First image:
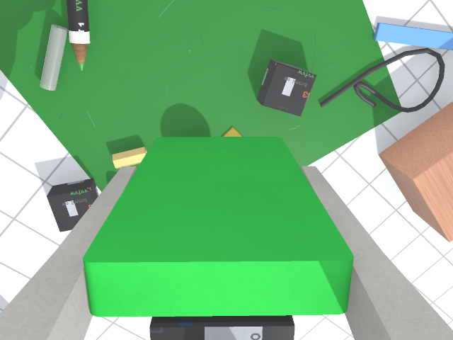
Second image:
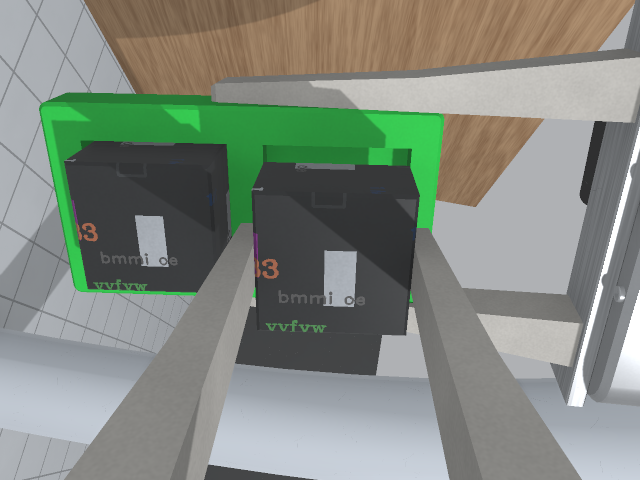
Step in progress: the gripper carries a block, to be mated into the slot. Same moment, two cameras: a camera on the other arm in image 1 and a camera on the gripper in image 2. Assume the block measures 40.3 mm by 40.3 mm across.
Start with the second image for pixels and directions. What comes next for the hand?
It's lined up and straight, so guide it straight in.
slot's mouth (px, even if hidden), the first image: (221, 253)
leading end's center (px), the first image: (221, 281)
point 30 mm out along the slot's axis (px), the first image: (221, 330)
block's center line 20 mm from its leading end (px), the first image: (221, 331)
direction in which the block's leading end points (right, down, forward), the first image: [0.00, -0.95, -0.33]
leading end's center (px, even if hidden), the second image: (334, 229)
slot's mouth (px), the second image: (335, 215)
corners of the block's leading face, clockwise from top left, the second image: (267, 164), (406, 167), (395, 288), (270, 284)
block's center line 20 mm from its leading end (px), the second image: (333, 260)
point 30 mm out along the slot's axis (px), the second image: (333, 260)
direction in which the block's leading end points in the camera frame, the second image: [0.04, -0.43, 0.90]
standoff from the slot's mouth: 1.02 cm
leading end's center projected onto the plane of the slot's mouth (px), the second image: (335, 215)
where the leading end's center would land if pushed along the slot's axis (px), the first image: (221, 253)
